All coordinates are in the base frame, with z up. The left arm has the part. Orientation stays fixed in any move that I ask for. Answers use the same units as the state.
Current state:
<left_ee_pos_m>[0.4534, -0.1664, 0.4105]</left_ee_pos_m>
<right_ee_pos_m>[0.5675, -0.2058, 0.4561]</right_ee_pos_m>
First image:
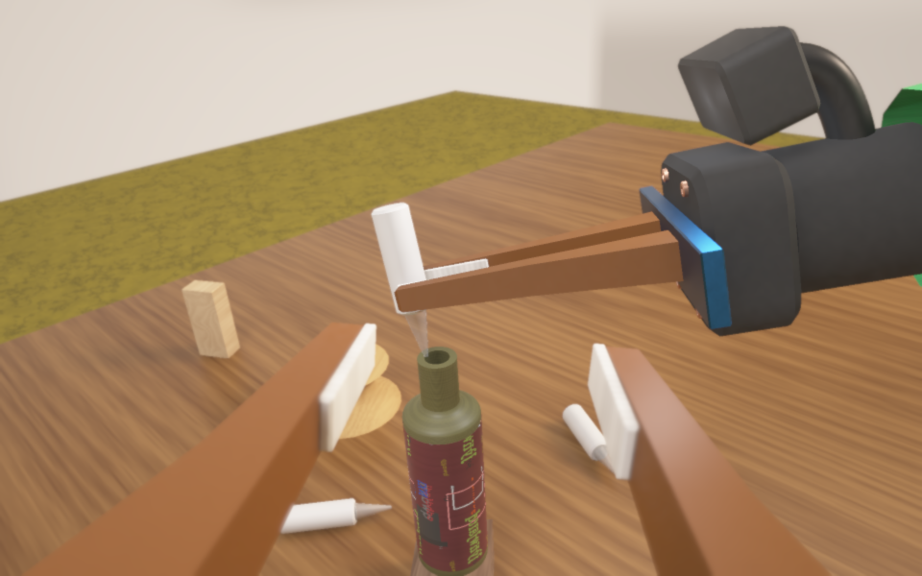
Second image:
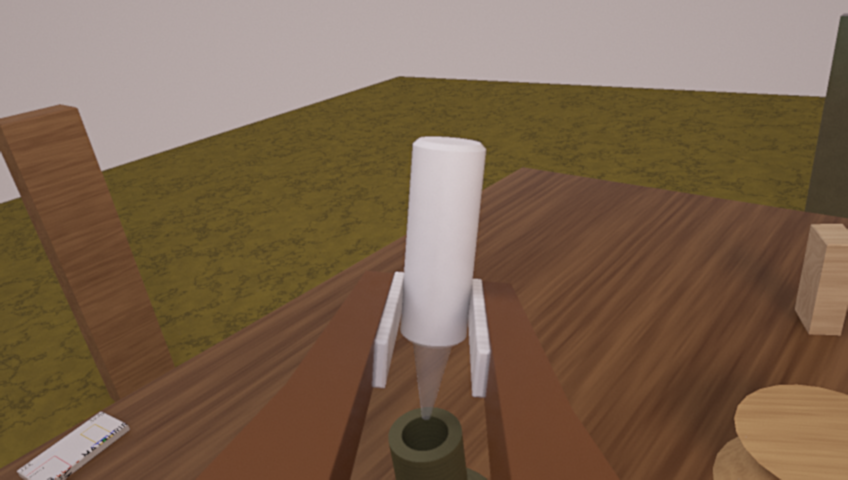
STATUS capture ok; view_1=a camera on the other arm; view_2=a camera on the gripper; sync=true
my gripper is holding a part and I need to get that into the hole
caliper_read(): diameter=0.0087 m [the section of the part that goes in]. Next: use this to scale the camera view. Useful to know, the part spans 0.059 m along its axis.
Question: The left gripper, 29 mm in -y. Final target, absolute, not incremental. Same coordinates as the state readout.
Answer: [0.4534, -0.1954, 0.4105]
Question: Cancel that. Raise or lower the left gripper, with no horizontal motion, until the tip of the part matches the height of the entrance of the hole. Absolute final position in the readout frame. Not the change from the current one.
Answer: [0.4534, -0.1664, 0.4101]
